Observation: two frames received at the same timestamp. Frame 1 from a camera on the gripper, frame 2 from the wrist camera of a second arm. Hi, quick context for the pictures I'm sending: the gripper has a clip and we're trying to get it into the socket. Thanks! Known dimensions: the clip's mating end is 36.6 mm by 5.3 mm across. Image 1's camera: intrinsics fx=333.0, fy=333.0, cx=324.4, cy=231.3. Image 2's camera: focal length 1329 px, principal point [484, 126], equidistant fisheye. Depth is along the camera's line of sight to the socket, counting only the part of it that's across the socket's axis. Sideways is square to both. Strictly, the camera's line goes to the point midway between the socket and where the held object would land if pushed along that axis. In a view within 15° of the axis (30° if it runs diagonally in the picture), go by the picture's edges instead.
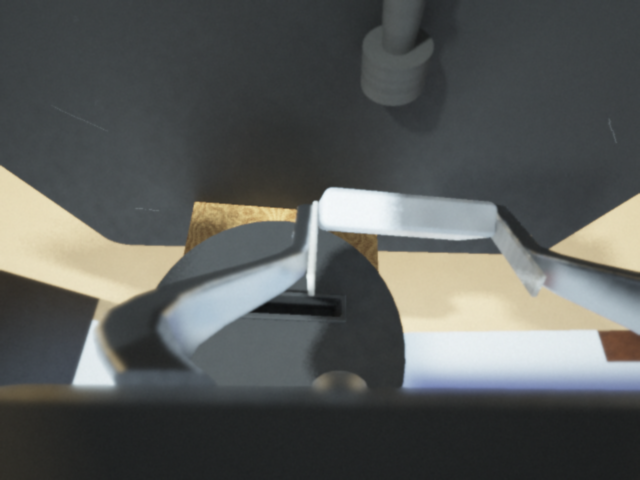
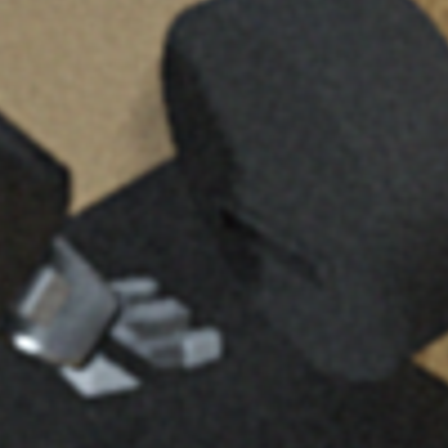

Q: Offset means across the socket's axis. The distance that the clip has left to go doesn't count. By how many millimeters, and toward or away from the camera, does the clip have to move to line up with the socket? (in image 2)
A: 36 mm toward the camera.
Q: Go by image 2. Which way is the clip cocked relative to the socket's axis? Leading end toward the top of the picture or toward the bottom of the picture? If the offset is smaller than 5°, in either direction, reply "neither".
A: Down
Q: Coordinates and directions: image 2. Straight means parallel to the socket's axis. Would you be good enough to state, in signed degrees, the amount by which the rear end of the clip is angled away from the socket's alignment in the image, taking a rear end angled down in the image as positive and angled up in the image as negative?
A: -17°
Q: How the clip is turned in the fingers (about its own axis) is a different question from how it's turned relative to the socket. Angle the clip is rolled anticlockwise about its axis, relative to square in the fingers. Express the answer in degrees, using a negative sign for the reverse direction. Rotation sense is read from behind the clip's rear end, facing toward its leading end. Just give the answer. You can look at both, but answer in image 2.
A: -3
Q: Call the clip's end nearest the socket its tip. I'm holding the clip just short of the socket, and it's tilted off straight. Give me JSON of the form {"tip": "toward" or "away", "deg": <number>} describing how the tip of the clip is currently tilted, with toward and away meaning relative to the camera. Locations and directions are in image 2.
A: {"tip": "away", "deg": 12}
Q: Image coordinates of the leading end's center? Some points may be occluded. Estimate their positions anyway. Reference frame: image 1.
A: [375, 225]
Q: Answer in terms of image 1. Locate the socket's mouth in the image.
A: [283, 304]
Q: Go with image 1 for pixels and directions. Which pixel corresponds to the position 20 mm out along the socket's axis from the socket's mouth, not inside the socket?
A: [284, 287]
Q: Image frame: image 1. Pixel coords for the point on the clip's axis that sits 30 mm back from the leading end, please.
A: [408, 214]
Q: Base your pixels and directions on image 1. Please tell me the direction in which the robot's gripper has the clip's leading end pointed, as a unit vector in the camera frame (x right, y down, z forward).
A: [-0.11, 0.07, 0.99]
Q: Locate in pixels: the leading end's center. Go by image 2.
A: [181, 316]
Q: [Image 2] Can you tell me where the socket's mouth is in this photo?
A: [267, 245]
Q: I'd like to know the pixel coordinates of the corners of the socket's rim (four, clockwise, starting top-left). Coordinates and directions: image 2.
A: [217, 203], [317, 265], [324, 291], [223, 226]
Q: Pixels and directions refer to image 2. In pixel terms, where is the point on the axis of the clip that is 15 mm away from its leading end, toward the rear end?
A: [122, 326]
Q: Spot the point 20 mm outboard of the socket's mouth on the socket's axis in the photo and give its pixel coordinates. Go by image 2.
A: [185, 290]
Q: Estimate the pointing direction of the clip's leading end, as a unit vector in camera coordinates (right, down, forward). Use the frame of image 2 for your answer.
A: [0.74, -0.07, 0.67]
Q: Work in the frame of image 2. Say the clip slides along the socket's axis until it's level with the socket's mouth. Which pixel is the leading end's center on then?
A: [225, 292]
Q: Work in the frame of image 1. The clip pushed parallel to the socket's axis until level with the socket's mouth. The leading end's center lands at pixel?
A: [366, 240]
